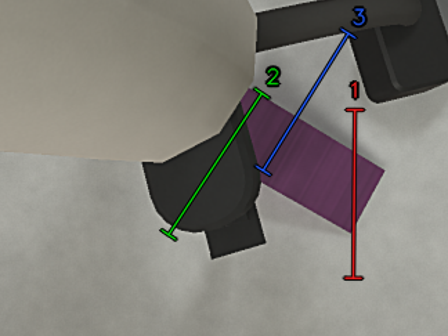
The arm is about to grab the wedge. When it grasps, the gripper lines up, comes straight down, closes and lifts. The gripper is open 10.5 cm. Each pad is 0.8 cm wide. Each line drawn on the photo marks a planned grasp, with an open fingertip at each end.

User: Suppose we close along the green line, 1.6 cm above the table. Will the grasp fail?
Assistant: No.
